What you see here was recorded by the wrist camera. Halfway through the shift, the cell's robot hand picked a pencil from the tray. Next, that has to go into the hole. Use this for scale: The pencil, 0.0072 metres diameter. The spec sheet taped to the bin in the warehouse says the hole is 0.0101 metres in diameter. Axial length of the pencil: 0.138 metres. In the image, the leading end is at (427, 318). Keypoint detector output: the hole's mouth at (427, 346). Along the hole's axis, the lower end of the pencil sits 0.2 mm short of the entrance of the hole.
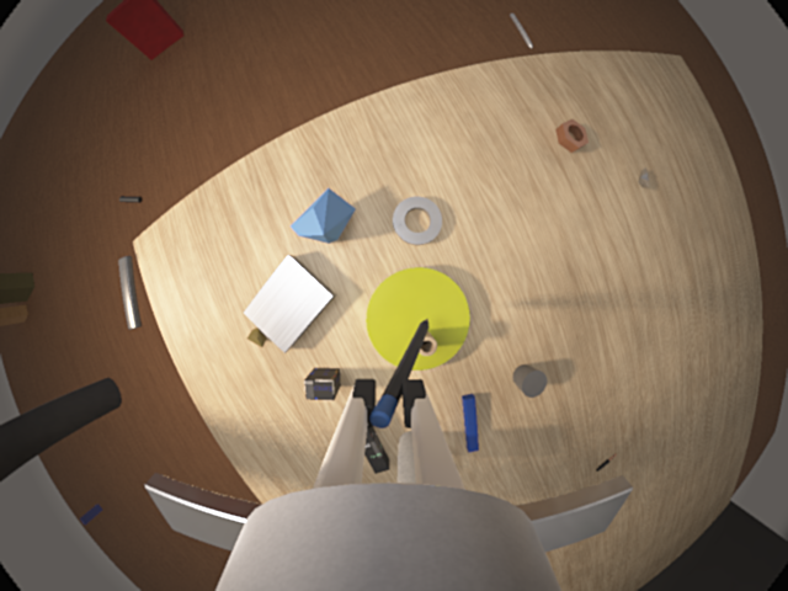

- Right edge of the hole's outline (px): (433, 346)
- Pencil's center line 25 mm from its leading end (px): (423, 327)
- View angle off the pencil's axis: 16°
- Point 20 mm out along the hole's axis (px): (430, 353)
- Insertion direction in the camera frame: [-0.01, -0.06, 1.00]
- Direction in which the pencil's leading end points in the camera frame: [0.22, -0.18, 0.96]
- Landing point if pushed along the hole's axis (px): (427, 318)

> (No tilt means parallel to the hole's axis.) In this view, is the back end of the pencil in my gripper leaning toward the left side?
Yes

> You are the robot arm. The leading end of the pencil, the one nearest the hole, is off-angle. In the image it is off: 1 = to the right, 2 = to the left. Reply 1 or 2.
1

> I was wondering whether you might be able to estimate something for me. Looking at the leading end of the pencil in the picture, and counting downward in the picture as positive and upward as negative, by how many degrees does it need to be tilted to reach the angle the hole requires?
+7°

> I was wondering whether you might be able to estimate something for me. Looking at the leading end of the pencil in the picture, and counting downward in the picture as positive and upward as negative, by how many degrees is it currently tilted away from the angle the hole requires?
-7°

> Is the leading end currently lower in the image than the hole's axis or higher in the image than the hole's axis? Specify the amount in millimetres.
22 mm higher

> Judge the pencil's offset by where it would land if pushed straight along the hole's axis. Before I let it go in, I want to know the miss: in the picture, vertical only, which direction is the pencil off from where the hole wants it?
Up
